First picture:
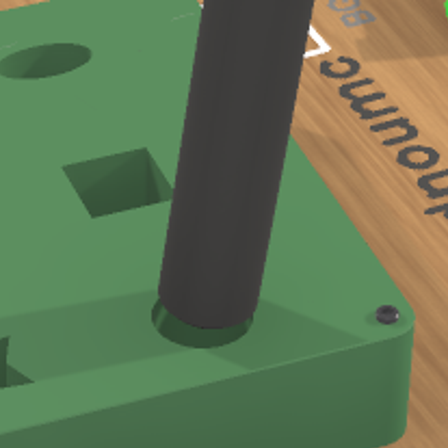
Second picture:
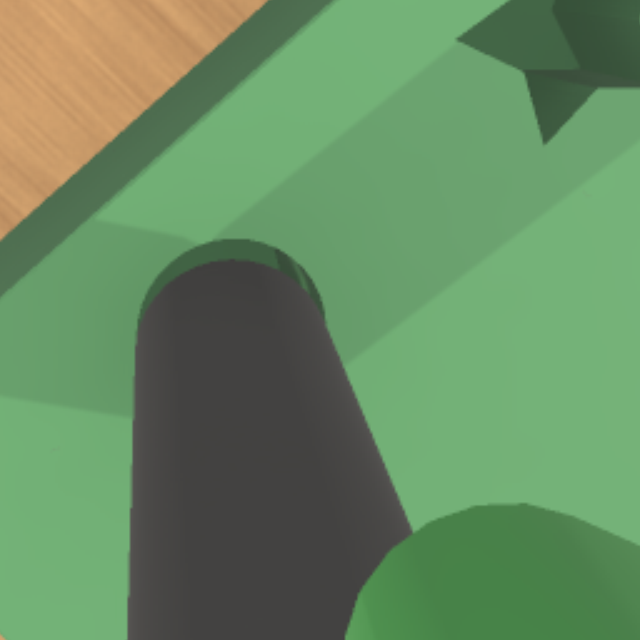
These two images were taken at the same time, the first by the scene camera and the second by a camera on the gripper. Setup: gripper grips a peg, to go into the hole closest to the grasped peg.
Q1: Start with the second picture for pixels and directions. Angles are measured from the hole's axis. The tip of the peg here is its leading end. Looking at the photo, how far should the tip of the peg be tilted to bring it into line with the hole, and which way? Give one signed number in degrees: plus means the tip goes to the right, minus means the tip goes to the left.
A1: -7°
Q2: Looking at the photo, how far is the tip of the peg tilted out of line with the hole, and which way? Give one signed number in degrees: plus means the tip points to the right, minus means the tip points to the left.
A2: 7°
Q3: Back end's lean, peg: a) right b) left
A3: b
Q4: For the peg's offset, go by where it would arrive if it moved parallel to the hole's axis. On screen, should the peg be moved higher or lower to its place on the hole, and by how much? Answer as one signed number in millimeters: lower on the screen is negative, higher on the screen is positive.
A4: +0.9 mm
